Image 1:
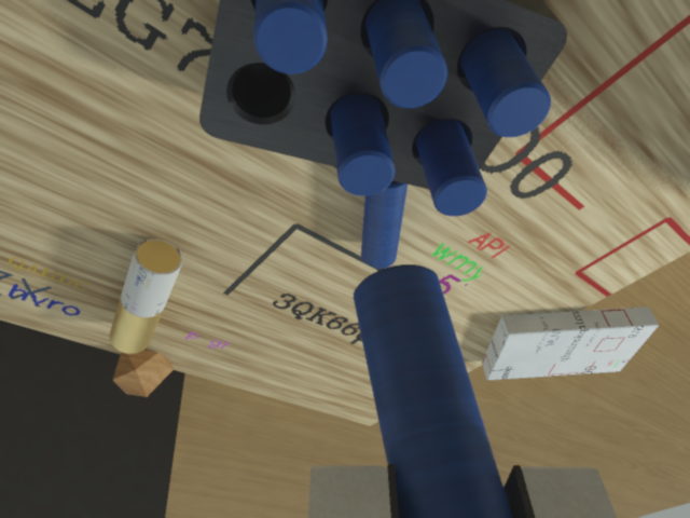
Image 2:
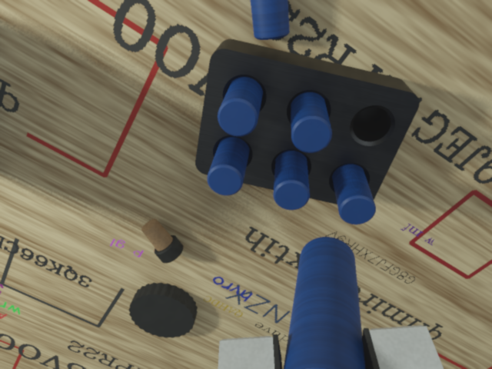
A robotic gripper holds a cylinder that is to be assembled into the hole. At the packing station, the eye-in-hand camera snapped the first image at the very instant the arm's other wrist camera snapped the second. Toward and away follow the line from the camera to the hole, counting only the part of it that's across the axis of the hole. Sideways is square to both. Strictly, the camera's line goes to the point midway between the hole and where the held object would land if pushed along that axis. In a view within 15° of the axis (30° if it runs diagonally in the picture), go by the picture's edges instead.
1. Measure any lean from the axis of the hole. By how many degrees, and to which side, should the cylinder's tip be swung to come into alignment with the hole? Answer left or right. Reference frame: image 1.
5 degrees, right
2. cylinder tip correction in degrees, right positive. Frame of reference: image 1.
5
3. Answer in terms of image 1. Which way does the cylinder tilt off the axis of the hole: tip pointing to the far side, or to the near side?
Near side
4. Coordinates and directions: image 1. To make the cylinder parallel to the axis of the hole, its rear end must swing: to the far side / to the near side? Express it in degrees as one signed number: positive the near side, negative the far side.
10
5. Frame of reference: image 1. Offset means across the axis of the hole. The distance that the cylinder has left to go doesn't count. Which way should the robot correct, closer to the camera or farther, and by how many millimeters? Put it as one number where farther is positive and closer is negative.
+6.7 mm
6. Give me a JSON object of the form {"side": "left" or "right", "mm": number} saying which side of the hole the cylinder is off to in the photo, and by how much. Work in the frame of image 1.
{"side": "right", "mm": 29.3}
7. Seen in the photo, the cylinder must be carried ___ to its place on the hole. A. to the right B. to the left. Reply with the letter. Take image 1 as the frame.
B
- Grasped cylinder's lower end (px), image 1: (394, 284)
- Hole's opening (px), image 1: (261, 95)
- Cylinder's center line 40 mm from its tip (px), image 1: (450, 503)
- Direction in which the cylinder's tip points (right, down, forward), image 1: [-0.17, -0.84, 0.51]
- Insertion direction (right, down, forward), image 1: [-0.08, -0.75, 0.66]
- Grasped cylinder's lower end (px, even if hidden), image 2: (327, 258)
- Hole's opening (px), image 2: (372, 126)
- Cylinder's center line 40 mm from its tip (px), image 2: (324, 359)
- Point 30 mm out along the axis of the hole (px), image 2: (385, 154)
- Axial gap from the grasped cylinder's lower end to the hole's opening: 84.2 mm
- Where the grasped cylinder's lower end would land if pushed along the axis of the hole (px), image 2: (313, 144)
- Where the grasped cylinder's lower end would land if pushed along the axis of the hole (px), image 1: (354, 70)
